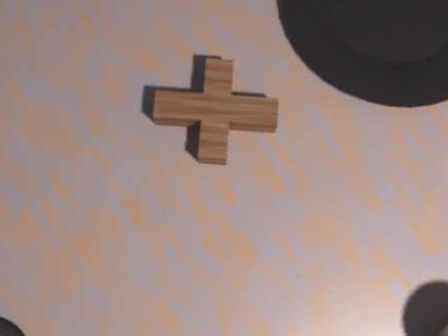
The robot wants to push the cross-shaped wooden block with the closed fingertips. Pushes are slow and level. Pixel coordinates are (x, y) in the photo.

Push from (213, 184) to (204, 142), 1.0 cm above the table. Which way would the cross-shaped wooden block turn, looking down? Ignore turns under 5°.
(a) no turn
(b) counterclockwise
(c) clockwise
c
